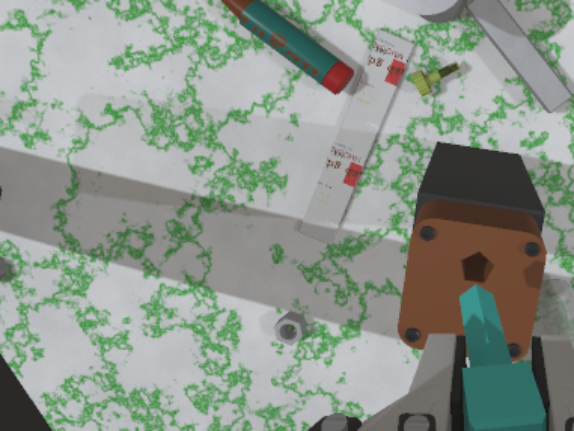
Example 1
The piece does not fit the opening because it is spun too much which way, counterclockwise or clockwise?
counterclockwise

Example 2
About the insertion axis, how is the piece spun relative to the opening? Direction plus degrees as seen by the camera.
CCW 10°

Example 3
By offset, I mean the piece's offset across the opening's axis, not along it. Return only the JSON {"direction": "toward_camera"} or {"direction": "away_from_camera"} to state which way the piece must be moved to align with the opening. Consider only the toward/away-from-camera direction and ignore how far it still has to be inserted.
{"direction": "away_from_camera"}

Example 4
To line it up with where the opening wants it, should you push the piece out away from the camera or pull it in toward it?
Push out

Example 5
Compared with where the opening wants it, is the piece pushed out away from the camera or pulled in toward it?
Pulled in

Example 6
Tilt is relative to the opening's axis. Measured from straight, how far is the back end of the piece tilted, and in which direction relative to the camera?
3°, away from the camera

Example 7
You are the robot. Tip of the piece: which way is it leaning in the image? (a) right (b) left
b

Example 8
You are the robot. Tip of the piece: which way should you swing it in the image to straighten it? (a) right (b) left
a
